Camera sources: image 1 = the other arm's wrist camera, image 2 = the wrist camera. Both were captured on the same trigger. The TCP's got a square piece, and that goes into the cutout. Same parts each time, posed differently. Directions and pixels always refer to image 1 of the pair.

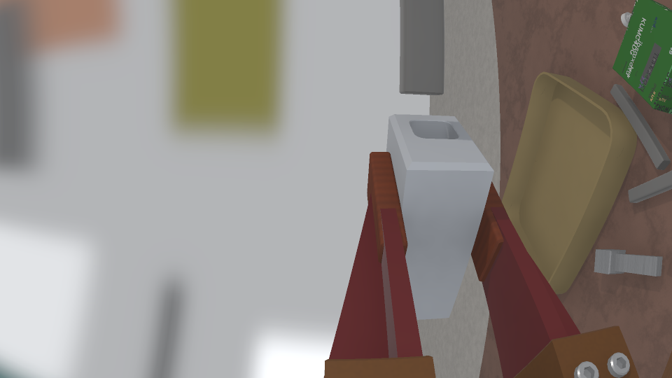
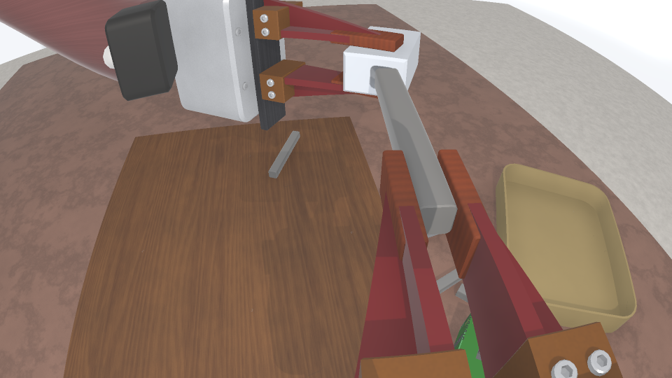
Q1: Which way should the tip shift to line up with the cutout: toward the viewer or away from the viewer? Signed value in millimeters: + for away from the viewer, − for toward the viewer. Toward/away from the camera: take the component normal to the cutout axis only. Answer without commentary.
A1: -2.5

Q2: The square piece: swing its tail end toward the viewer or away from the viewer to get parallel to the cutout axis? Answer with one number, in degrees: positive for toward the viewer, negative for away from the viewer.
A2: 20

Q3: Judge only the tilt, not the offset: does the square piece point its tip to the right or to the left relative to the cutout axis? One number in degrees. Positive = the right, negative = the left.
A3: 5

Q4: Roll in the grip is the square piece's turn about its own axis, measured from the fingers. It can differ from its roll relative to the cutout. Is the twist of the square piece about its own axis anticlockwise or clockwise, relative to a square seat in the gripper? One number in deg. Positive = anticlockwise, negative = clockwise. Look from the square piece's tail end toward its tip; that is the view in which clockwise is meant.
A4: 0
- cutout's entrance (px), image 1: (434, 128)

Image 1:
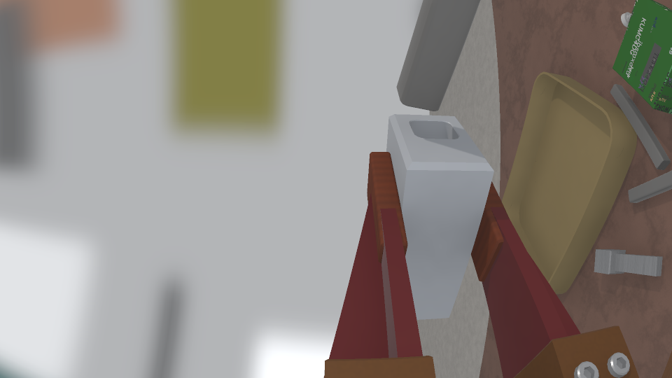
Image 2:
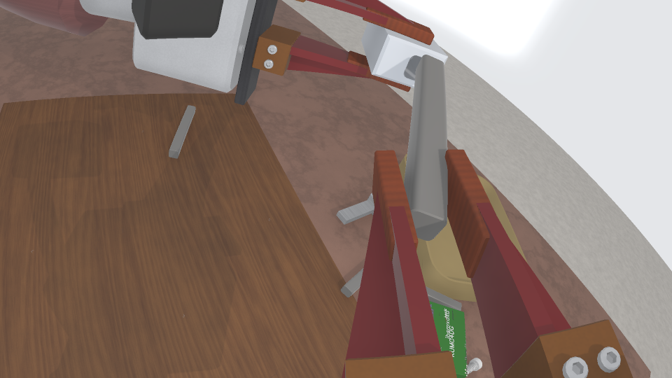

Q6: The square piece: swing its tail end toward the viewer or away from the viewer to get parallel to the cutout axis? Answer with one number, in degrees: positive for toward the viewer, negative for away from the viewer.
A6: -9

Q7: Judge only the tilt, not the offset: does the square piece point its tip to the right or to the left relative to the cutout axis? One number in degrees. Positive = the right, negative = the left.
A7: -13

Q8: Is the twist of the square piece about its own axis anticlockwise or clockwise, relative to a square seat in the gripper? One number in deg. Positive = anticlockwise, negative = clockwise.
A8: -17
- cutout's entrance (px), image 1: (434, 128)

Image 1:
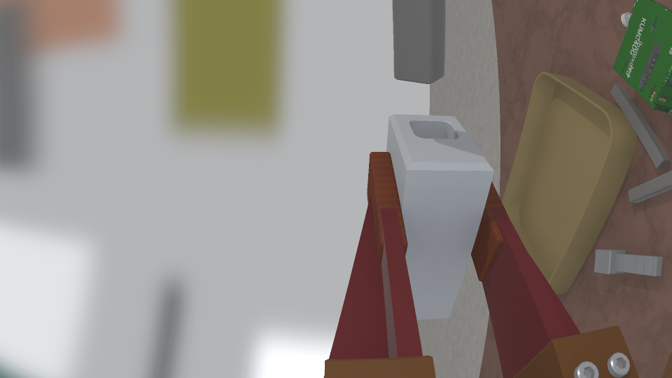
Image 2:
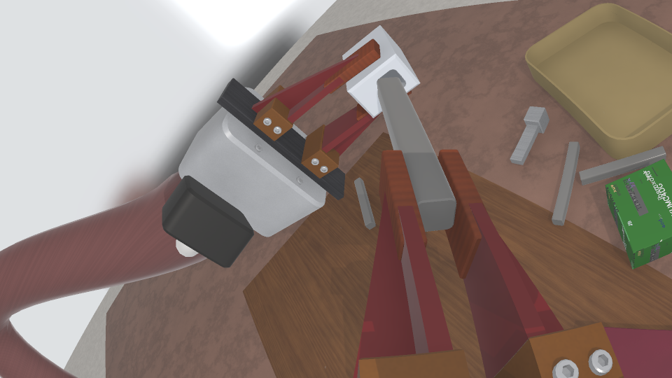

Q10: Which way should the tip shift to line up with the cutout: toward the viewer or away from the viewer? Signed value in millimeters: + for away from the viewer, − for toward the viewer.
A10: 1.7

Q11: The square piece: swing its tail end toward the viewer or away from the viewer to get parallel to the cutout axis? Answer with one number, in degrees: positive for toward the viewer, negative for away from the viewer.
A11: 1

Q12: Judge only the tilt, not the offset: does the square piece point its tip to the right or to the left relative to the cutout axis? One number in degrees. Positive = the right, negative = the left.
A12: 4

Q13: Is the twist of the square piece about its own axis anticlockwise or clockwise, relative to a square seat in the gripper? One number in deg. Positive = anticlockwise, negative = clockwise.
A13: 5
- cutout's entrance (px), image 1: (434, 128)

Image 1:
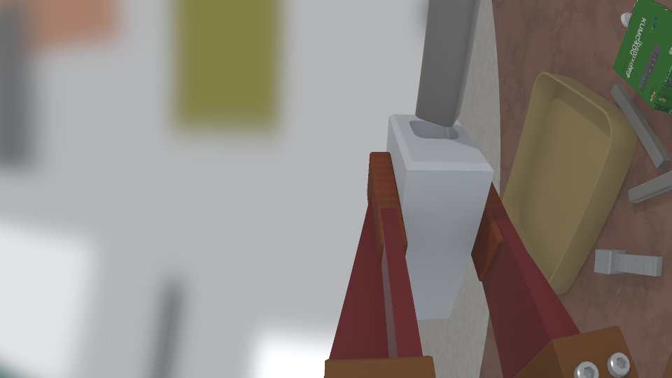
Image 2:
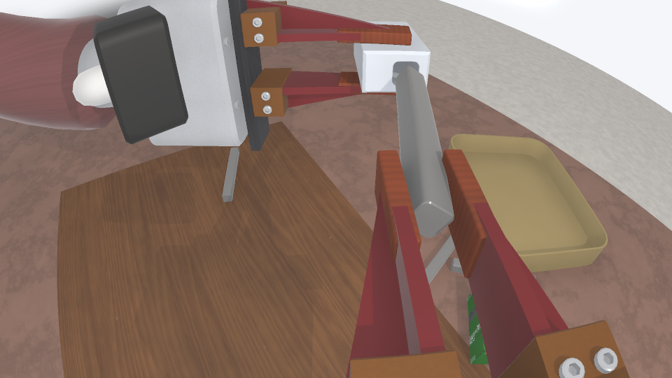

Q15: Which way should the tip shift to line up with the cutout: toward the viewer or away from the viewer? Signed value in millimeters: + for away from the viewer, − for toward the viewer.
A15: -1.4

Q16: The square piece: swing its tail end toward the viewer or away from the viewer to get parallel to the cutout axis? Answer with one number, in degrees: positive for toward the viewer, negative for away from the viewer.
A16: -7

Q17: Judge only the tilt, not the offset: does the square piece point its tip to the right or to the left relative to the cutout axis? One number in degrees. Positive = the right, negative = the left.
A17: -3

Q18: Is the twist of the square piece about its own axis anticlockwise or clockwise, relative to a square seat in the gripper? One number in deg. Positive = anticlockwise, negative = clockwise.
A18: -32
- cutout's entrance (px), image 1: (434, 128)

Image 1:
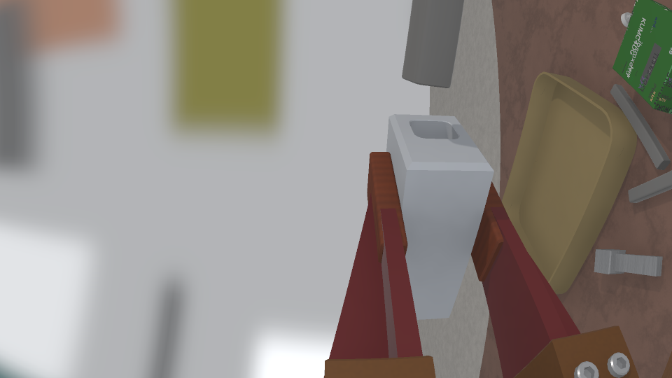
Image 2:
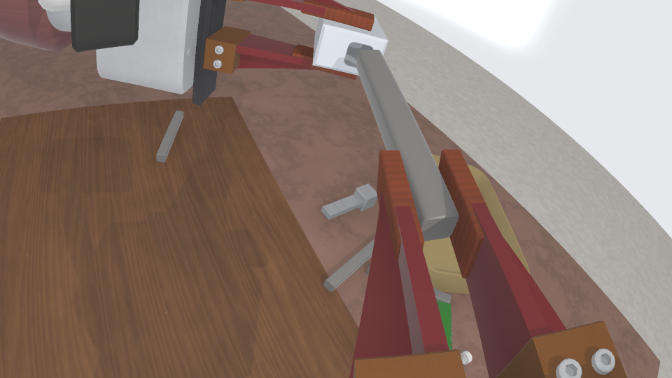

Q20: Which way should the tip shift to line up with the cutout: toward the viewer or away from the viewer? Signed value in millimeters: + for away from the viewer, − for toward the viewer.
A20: -1.6

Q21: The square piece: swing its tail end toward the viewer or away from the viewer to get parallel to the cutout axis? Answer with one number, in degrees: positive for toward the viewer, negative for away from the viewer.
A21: 10

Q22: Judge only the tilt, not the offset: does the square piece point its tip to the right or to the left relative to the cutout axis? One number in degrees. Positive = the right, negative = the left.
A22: -4

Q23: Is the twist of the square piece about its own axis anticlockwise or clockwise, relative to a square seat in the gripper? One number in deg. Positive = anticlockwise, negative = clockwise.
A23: 0
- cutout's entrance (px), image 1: (434, 128)
